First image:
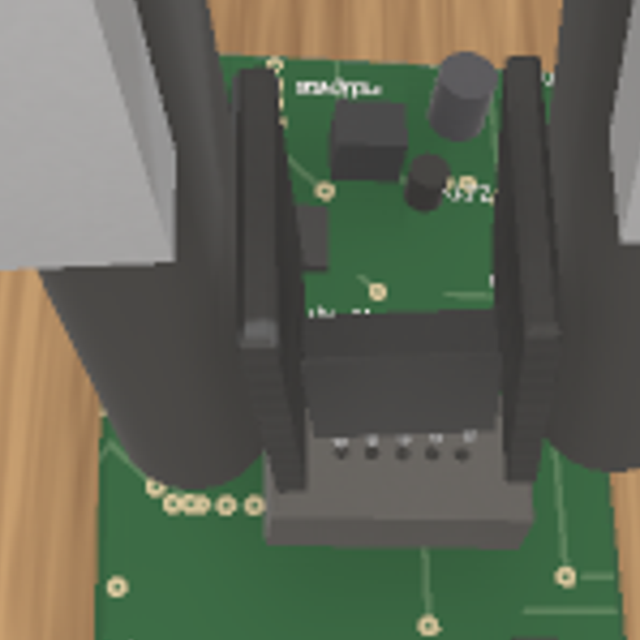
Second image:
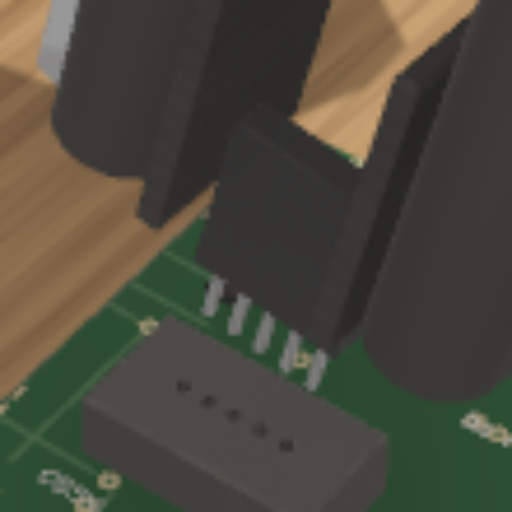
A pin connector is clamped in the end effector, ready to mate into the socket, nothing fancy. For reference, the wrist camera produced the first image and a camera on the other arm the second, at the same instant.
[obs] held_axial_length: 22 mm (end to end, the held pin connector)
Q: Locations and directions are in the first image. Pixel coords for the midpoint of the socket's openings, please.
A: (402, 452)

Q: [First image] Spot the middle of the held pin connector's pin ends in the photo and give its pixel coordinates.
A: (404, 439)

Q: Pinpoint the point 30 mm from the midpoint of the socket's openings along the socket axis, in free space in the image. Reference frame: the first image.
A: (470, 268)

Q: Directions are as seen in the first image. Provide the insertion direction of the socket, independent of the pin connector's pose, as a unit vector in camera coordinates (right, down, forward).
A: [-0.14, 0.48, 0.87]

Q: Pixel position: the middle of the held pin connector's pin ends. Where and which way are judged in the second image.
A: (259, 348)

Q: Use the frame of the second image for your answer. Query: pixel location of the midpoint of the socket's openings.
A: (234, 414)

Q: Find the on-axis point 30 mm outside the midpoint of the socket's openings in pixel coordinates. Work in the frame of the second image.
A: (238, 142)

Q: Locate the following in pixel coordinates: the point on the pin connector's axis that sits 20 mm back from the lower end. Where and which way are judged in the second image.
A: (317, 173)

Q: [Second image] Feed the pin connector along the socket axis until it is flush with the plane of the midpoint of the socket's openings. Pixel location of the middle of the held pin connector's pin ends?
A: (258, 405)

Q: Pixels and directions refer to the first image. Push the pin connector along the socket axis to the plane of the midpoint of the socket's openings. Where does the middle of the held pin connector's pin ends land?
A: (392, 473)

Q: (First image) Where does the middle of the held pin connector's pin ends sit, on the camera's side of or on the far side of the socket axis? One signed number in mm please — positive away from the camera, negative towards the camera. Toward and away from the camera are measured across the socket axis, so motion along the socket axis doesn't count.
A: -2.1

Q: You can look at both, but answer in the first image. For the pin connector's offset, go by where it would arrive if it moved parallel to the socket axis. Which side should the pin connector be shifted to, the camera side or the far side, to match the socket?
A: The far side, 2.1 mm.

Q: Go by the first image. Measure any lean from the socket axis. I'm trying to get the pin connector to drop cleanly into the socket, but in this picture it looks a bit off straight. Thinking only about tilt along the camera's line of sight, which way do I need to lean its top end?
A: Away from the camera

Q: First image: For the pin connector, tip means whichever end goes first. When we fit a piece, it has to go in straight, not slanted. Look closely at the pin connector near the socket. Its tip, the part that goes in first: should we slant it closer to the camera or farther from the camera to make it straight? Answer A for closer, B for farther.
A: A

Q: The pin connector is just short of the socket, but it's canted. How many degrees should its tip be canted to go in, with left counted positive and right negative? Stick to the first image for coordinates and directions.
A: +7°

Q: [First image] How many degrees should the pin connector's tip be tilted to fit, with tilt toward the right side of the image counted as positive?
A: -7°
